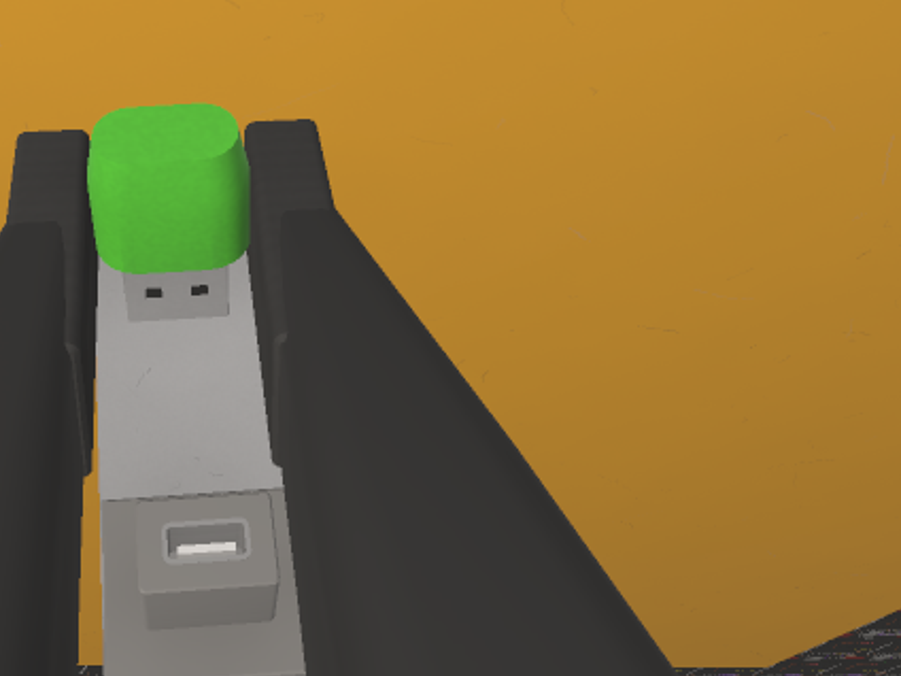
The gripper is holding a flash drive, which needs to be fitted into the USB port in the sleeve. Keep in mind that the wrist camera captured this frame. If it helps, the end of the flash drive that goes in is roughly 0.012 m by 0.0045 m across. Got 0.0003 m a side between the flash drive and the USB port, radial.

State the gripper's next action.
Tilt the flash drive's back end 7.1 deg to the near side, pivoting on its tip. Move the flash drive 3.1 mm right and 4.1 mm to the near side. Then guide it straight in.
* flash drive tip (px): [178, 305]
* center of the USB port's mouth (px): [206, 540]
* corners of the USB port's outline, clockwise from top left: [166, 527], [243, 522], [246, 553], [168, 559]
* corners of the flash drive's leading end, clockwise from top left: [127, 292], [227, 286], [229, 317], [128, 323]
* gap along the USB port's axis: 71.3 mm
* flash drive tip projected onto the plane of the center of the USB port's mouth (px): [186, 516]
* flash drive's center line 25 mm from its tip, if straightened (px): [173, 186]
